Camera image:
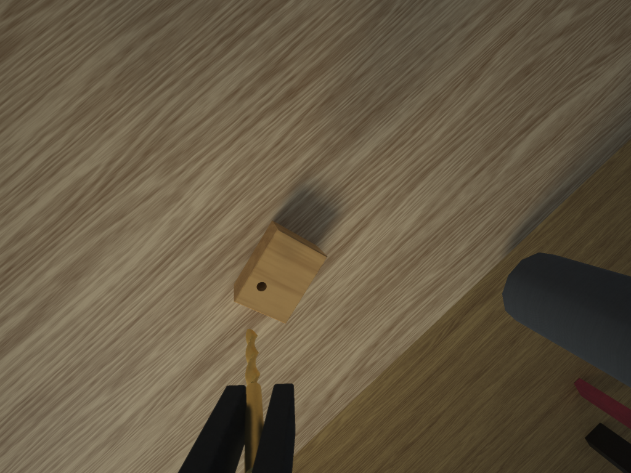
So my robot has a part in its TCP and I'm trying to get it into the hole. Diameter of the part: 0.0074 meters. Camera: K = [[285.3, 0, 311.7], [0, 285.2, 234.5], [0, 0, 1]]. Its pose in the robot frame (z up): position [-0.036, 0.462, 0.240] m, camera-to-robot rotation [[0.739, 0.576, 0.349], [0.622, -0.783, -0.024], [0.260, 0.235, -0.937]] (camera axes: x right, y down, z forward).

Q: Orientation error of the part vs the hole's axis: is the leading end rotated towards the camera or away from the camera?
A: away
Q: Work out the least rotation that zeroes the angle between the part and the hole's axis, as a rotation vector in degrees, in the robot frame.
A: [1, 4, 0]
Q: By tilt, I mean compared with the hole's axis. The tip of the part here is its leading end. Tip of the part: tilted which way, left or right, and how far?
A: 2.1° to the right
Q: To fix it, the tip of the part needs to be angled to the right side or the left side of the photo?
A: It needs to be angled to the left side.
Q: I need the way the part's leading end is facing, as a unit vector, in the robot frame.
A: [0.07, -0.02, -1.00]
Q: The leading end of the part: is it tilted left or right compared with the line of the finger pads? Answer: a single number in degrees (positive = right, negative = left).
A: -12.4
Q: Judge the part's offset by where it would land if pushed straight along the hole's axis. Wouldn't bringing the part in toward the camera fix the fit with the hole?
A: Yes
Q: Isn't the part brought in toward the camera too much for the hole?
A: No
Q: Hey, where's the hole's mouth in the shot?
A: [261, 286]
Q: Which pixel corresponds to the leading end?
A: [251, 332]
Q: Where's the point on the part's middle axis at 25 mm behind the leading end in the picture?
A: [252, 355]
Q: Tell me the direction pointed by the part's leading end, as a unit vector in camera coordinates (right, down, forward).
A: [-0.22, -0.18, 0.96]
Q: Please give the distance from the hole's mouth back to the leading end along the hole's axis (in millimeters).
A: 40.8
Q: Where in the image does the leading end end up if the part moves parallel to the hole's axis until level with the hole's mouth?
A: [248, 303]
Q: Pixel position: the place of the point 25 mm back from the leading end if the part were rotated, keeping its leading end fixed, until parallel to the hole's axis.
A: [254, 357]
